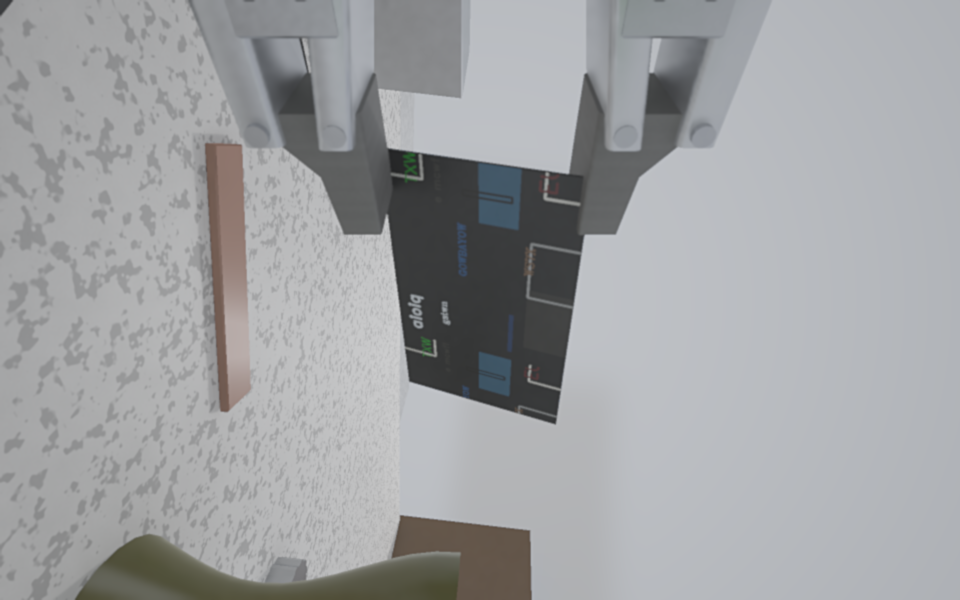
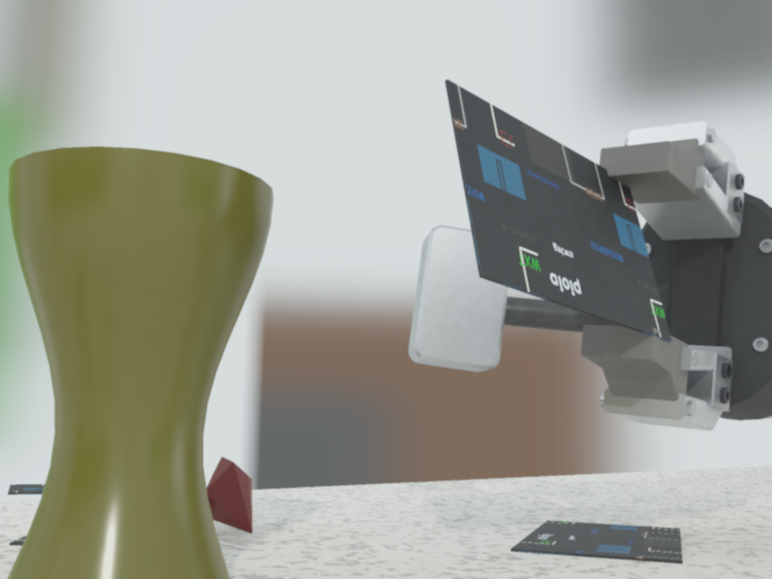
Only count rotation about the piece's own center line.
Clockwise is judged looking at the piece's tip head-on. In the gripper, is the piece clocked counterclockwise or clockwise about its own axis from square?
Counterclockwise
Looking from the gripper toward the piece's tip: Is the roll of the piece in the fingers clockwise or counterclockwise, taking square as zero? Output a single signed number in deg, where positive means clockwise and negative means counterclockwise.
21
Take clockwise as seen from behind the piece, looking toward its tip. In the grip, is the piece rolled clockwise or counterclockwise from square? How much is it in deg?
Clockwise, 21°
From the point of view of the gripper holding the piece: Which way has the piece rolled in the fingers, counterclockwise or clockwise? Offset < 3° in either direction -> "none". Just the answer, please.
Clockwise
